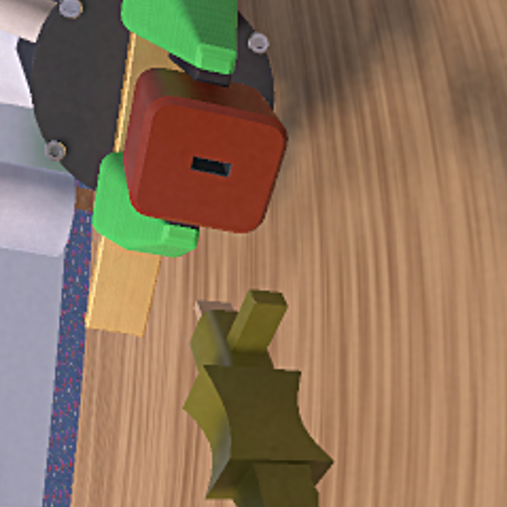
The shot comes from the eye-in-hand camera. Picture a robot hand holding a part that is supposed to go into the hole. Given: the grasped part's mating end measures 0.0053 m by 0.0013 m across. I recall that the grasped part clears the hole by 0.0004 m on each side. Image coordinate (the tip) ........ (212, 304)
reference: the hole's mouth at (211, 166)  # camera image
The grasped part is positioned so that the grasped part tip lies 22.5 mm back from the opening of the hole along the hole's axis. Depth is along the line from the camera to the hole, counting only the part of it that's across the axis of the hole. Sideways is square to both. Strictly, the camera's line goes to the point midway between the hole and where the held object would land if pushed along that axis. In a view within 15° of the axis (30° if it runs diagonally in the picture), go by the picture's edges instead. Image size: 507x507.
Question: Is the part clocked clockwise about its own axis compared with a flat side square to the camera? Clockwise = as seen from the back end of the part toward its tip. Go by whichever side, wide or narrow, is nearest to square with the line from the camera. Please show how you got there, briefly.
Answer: Across its tip, its midline runs from (194, 303) to (229, 305)
Square to the camera, that would run from (194, 310) to (229, 298)
So it's rolled about 32° clockwise
=> yes
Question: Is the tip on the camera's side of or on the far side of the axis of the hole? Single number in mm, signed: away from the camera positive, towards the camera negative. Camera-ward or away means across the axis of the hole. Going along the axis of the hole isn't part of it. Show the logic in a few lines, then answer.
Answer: Tip at (212, 304), hole at (211, 166)
Gap along the axis ≈ 22.5 mm
Pushed straight in, it lands at (190, 224)
Its miss has a component of 49.0 px away from the camera
Scale that way ≈ 5.57 px/mm
Offset = 49.0 / 5.57 = 8.8 mm
=> +8.8
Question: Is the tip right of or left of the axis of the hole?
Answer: left
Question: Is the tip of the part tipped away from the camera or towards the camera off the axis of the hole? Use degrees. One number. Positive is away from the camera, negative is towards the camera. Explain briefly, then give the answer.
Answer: If it were straight, the part would be seen about 37° from end-on
It's seen about 47° from end-on
Its back end leans 47 - 37 = 10° away from the camera, so its tip points towards the camera
=> -10
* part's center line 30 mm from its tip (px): (273, 491)
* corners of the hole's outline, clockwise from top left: (194, 157), (231, 164), (228, 176), (191, 169)
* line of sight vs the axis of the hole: 27°
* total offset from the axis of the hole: 10.8 mm
